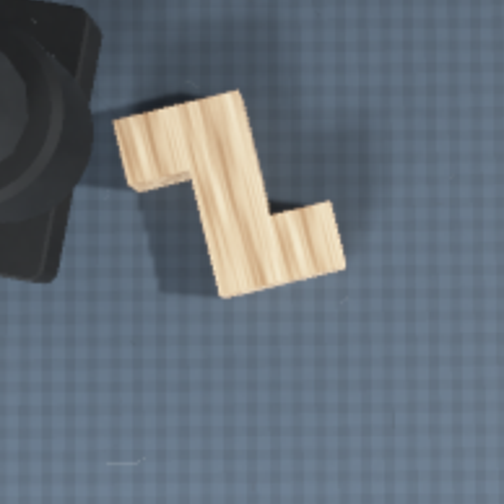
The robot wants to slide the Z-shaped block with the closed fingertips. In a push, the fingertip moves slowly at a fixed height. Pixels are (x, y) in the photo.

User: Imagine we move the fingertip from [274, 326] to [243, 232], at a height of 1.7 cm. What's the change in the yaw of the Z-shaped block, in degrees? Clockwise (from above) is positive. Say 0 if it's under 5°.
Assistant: 0

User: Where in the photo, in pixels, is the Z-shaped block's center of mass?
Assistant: [232, 196]

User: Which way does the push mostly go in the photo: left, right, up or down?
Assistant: up
